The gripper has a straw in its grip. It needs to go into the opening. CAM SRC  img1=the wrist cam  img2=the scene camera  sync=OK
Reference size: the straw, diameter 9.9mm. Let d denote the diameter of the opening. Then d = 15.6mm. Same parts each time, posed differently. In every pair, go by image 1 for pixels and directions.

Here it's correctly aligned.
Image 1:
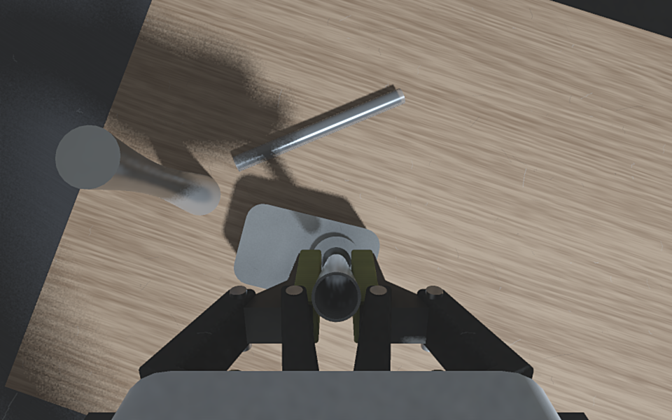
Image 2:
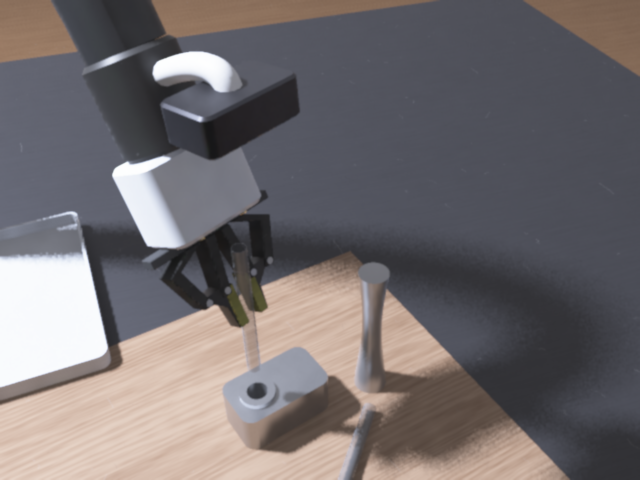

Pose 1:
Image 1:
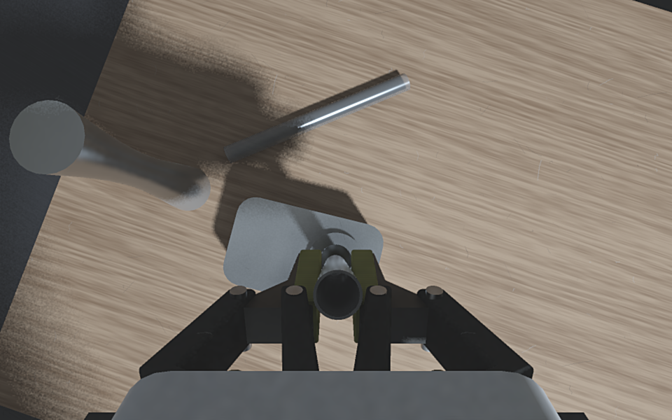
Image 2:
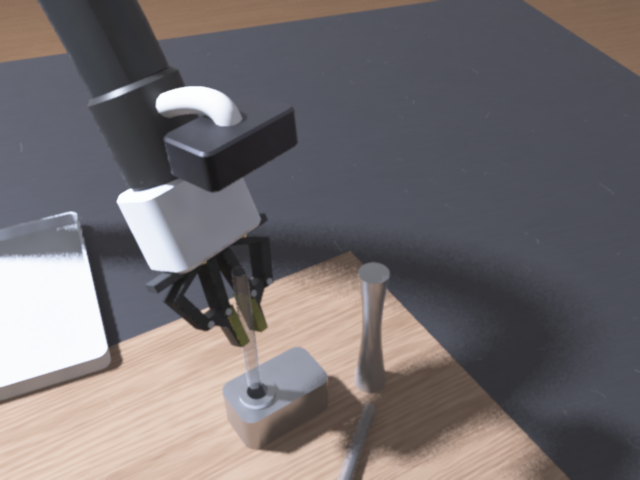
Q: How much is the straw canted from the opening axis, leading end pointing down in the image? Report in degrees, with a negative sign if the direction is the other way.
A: 0
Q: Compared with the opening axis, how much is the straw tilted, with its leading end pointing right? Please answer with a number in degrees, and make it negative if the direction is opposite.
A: 0
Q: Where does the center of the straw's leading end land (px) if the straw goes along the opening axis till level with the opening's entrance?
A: [335, 265]

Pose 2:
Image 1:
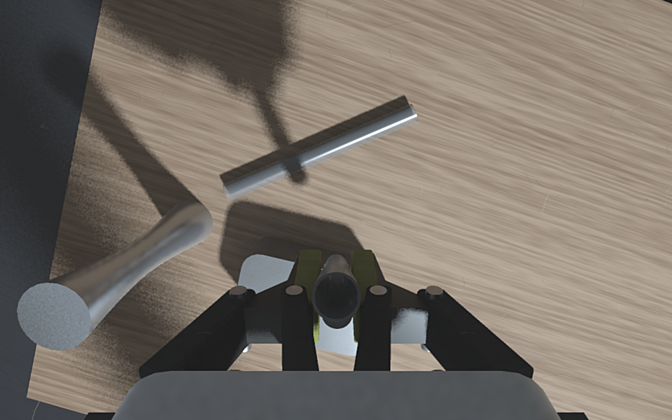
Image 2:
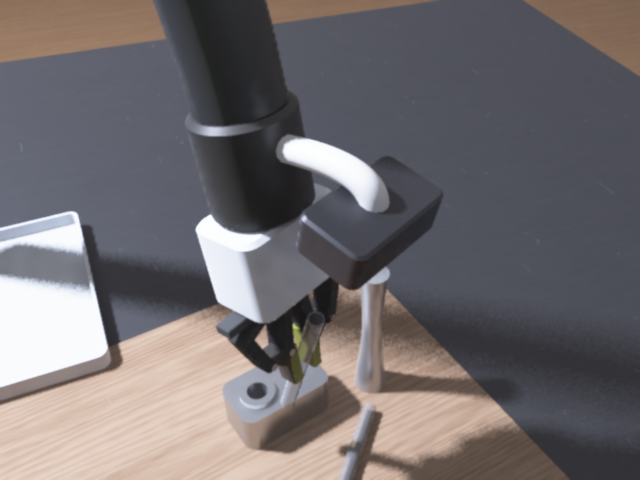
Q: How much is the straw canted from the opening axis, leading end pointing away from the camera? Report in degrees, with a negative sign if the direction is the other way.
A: 17
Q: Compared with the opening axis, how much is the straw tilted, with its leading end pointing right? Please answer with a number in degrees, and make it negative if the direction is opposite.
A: 0
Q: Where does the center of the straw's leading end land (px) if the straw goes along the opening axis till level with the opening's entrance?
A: [336, 256]

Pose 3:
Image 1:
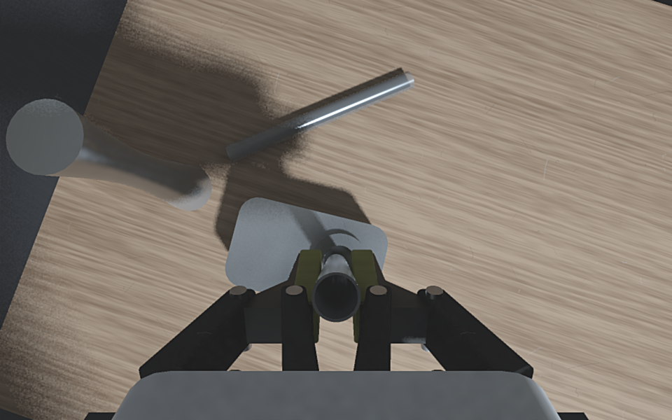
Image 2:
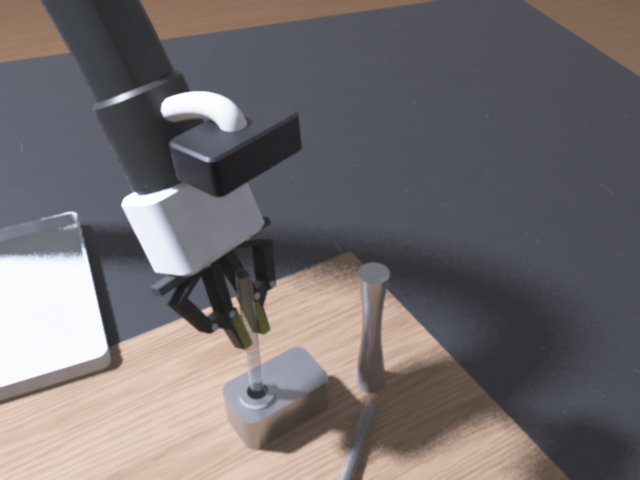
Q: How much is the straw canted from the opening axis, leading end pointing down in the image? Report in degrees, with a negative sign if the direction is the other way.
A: 0
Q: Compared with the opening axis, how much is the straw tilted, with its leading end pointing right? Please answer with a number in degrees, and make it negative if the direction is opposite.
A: 0
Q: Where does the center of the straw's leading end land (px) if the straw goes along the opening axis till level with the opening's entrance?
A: [336, 264]

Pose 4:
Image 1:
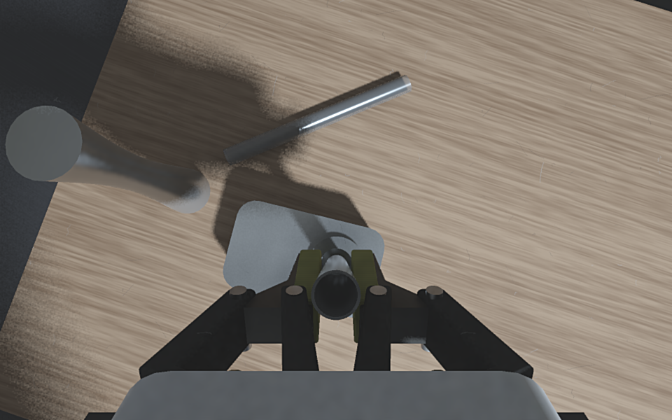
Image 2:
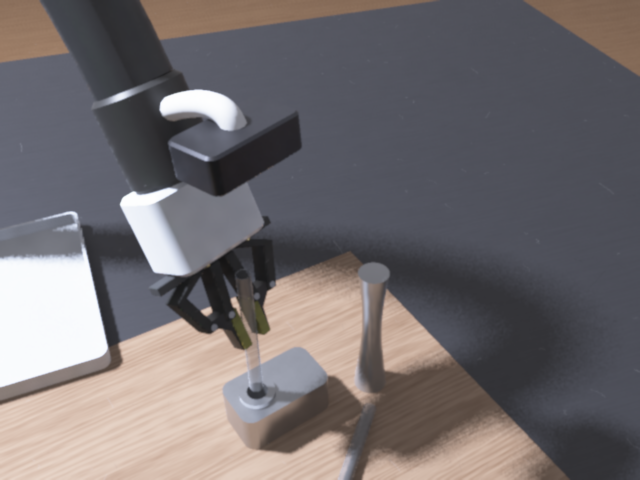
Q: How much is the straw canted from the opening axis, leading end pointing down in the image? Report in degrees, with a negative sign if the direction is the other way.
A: 0
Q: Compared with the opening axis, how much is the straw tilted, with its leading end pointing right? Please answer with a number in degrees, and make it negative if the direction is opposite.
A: 0
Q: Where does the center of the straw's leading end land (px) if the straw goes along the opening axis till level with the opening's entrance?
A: [336, 265]
